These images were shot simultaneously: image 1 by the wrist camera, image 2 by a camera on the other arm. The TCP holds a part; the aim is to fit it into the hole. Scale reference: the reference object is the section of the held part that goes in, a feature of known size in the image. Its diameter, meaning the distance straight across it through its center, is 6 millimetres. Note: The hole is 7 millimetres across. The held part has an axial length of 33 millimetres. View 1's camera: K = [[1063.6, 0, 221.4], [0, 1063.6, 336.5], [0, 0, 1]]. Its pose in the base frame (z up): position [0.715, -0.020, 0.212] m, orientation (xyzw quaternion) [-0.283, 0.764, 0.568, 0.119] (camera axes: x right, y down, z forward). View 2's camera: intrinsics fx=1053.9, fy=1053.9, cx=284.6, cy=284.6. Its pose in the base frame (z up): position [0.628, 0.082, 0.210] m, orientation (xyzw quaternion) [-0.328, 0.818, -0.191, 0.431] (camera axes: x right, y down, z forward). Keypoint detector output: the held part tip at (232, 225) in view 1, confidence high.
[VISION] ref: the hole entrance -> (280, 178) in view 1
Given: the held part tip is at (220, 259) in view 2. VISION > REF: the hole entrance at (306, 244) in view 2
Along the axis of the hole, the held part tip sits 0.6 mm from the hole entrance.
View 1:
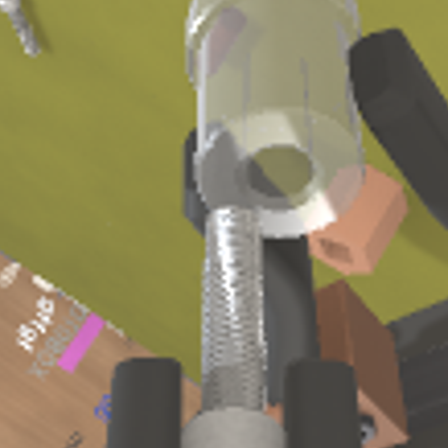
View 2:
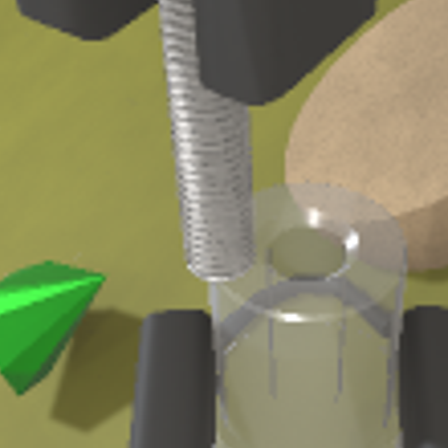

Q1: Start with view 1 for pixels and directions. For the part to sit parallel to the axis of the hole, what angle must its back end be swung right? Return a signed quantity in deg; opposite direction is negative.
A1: 0
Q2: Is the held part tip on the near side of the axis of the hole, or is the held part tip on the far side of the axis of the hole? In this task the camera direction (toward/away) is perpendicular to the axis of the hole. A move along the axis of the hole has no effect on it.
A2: far side
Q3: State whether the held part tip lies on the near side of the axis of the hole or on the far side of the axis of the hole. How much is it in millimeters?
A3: far side, 6 mm
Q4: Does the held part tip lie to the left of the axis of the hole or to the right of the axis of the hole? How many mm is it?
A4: left, 5 mm
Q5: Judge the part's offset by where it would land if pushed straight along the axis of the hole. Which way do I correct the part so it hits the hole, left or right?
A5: right
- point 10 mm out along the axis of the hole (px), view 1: (283, 246)
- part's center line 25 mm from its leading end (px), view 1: (233, 414)
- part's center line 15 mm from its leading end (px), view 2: (209, 113)
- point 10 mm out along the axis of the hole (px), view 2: (307, 152)
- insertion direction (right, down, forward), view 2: [0.01, 0.70, 0.72]
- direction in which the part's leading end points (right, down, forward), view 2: [0.01, 0.70, 0.72]
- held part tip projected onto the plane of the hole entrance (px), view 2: (221, 264)
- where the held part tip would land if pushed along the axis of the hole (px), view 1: (232, 221)
